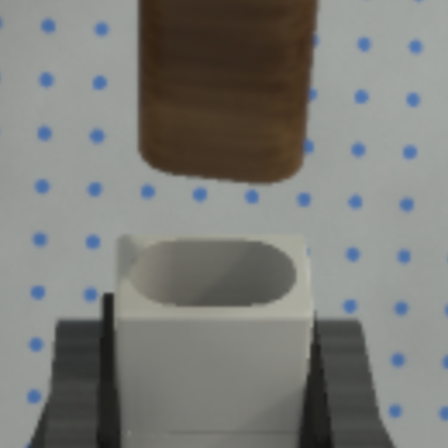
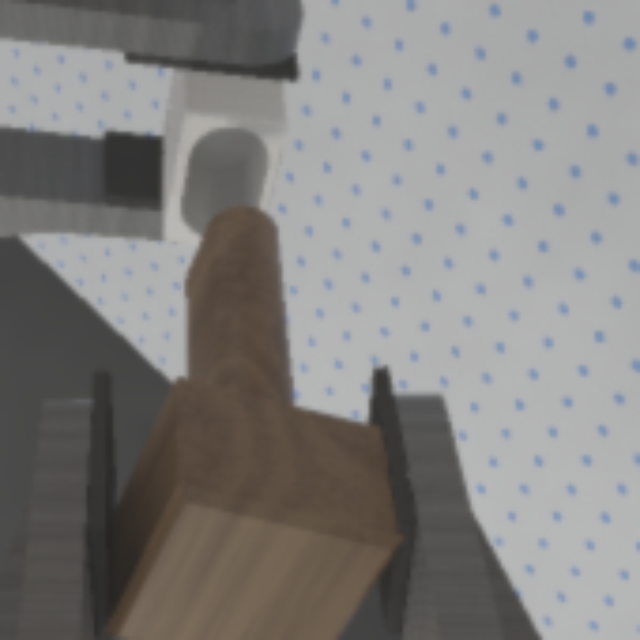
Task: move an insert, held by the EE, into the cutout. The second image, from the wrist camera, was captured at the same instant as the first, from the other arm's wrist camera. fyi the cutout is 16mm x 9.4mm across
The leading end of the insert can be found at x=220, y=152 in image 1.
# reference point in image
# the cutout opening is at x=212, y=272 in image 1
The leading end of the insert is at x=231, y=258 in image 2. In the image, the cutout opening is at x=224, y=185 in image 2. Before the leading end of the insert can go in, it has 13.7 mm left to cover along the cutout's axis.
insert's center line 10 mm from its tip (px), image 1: x=225, y=54
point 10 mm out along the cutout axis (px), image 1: x=215, y=188
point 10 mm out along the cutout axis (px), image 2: x=226, y=235
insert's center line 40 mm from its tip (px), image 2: x=246, y=524
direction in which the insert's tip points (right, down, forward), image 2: [-0.01, -0.68, 0.73]
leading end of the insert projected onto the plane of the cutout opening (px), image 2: x=227, y=187
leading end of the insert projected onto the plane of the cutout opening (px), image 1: x=216, y=269
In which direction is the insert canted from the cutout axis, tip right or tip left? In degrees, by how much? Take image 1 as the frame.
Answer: 0°
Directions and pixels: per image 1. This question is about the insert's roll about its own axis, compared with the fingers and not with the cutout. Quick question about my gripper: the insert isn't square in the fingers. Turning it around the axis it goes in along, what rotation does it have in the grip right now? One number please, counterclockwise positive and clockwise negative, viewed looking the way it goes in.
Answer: -20°
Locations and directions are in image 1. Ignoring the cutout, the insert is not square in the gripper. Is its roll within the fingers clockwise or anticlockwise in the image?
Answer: Clockwise
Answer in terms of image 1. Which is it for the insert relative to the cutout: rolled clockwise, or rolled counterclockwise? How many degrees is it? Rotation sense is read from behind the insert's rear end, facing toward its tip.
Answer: clockwise, 10°
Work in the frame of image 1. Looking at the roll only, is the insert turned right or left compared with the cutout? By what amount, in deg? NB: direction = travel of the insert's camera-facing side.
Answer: left, 10°
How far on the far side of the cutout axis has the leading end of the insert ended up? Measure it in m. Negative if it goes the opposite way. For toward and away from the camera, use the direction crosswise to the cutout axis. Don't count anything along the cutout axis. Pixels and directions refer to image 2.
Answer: 0.0004
